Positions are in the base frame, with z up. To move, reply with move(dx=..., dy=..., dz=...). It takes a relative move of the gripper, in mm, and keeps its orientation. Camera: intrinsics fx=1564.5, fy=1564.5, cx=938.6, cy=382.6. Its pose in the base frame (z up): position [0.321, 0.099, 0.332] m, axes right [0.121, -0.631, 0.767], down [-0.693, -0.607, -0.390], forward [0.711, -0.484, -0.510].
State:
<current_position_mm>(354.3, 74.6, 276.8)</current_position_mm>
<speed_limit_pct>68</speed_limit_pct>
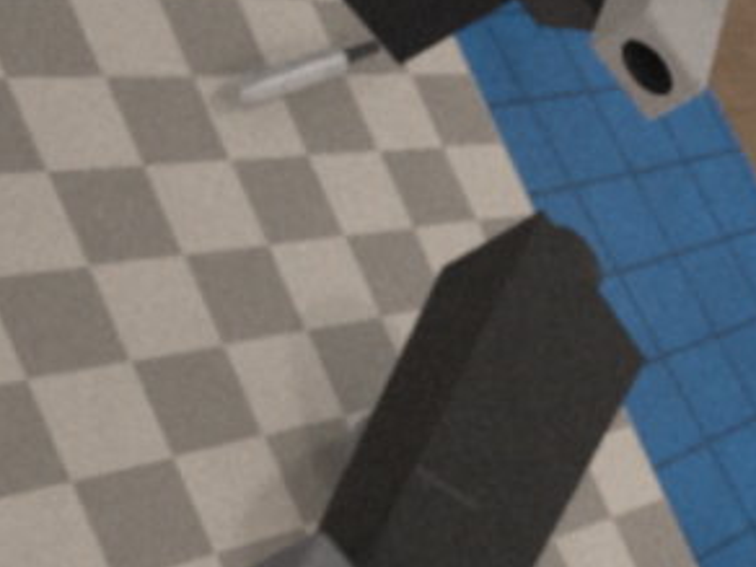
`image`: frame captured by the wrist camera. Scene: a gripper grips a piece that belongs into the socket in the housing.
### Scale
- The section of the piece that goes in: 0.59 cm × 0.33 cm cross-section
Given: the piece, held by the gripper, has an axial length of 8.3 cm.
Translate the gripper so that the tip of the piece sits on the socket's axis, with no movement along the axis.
move(dx=0.2, dy=-0.2, dz=1.2)
